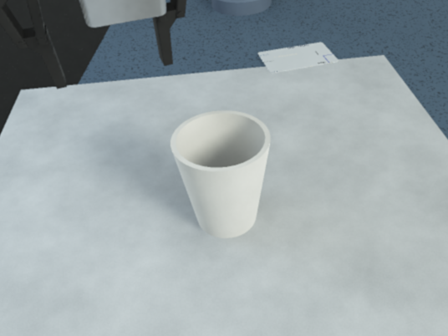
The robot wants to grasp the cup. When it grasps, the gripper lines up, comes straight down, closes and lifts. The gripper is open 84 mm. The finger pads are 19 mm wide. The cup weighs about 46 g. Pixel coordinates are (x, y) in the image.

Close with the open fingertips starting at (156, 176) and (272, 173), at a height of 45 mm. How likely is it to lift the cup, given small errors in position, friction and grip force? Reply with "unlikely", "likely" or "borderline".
likely
